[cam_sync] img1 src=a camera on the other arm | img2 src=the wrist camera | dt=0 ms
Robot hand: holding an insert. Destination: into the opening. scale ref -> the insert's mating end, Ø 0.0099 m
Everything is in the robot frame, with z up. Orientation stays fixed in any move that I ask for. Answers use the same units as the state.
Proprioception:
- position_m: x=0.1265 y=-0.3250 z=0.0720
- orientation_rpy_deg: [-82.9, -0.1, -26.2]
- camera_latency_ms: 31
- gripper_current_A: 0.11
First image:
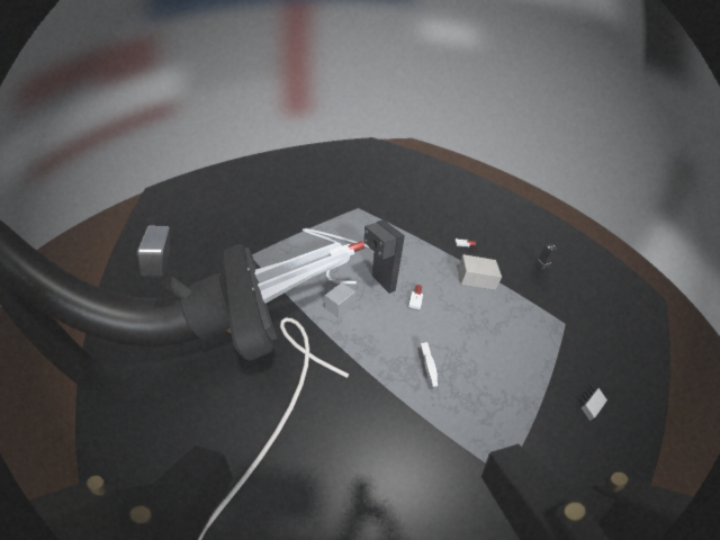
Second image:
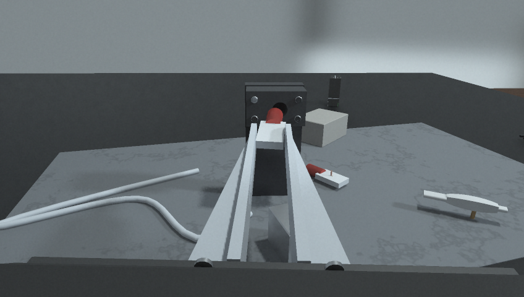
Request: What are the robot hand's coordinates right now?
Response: x=0.1265 y=-0.3250 z=0.0720
